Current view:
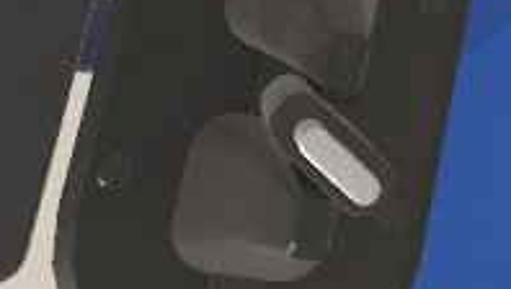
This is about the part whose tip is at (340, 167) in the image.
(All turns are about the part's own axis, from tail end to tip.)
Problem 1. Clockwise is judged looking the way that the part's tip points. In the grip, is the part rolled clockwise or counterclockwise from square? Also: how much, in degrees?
31° counterclockwise

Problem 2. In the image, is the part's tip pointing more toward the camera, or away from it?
Toward

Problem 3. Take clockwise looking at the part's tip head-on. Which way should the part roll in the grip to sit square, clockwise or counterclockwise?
Counterclockwise

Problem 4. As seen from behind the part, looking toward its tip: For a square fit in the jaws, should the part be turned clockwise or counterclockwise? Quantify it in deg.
31° clockwise

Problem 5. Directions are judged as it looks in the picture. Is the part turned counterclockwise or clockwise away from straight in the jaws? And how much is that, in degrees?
31° clockwise
